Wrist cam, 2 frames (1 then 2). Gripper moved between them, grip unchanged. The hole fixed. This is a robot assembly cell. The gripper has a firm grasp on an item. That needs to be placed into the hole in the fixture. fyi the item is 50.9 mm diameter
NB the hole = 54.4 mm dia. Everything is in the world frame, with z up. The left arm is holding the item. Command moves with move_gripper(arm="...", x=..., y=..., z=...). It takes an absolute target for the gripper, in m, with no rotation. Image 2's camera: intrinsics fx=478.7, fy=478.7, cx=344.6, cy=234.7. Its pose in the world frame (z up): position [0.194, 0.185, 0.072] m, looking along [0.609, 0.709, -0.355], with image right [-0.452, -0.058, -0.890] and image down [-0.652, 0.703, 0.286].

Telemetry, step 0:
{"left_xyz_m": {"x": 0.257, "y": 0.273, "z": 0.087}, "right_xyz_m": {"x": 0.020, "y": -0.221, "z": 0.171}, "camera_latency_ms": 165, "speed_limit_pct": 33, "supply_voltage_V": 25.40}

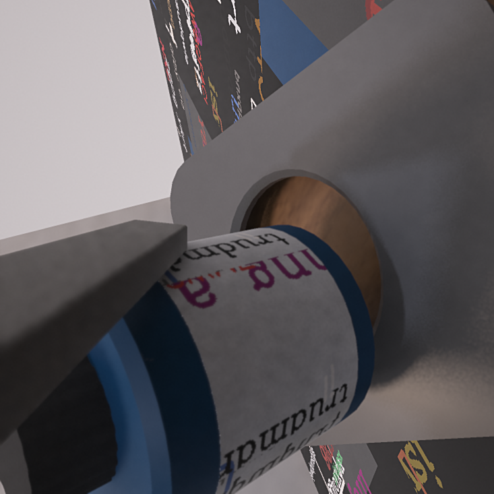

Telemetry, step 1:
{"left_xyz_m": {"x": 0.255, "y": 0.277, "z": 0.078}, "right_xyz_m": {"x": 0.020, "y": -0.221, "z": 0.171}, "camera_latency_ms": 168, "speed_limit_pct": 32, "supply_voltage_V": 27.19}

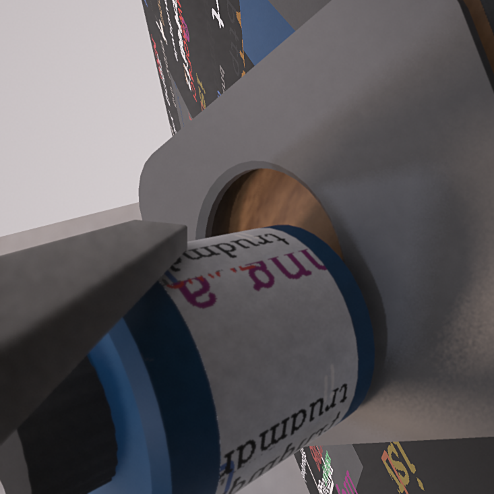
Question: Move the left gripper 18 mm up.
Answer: move_gripper(arm="left", x=0.255, y=0.277, z=0.096)
